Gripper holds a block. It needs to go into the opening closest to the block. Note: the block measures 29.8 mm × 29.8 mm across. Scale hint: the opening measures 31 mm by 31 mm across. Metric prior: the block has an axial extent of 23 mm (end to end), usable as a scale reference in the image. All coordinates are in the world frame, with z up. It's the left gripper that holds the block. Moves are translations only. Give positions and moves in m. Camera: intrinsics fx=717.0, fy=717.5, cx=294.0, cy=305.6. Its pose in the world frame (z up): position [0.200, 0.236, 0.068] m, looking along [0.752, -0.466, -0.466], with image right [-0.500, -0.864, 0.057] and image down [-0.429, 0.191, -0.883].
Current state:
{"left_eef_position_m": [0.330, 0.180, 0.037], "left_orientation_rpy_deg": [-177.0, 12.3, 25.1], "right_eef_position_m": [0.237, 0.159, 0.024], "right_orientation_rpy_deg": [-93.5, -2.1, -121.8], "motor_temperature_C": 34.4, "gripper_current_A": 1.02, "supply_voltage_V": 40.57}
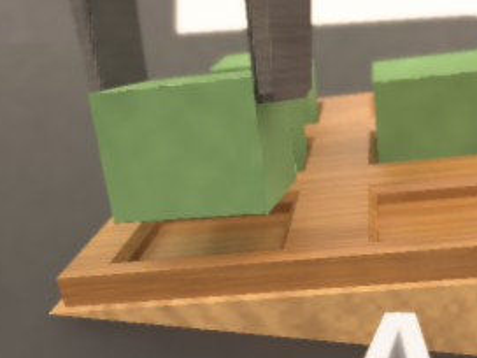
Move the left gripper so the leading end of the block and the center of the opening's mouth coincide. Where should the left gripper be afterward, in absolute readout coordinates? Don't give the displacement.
[0.335, 0.178, 0.030]
